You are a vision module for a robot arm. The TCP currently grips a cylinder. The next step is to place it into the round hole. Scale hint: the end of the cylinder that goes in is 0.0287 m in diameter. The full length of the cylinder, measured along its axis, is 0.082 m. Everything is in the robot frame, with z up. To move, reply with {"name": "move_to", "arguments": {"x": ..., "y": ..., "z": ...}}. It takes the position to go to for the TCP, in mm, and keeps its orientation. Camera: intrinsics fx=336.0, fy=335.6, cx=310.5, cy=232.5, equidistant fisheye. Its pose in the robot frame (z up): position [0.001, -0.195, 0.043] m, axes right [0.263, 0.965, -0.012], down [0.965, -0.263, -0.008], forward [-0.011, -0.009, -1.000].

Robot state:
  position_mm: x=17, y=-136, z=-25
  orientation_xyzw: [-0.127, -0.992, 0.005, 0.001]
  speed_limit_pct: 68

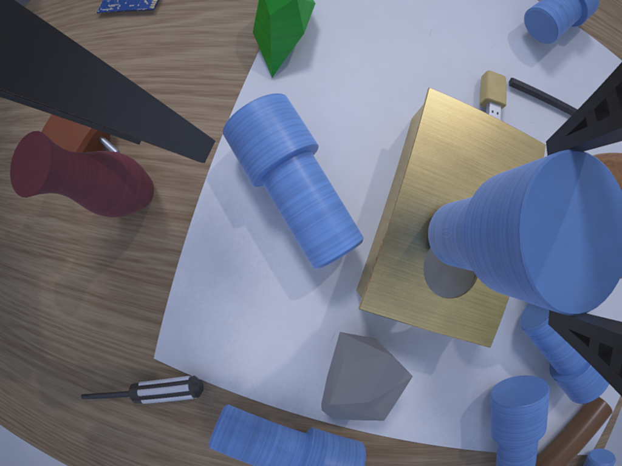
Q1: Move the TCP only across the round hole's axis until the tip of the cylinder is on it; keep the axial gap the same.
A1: {"name": "move_to", "arguments": {"x": 32, "y": -140, "z": -25}}
